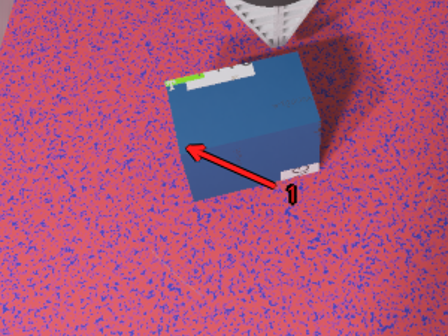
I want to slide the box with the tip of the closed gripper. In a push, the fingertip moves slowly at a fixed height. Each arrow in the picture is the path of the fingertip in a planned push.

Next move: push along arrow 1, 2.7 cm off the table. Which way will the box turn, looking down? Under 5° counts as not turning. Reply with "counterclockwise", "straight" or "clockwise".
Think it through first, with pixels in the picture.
The push goes from (273, 185) to (189, 148).
In the picture, it goes mostly left.
The center of mass is at (244, 128). Projected to the push's height, it's at (245, 132).
The push's line passes below the center of mass.
Pushing left, below the center of mass, turns it clockwise.
Answer: clockwise
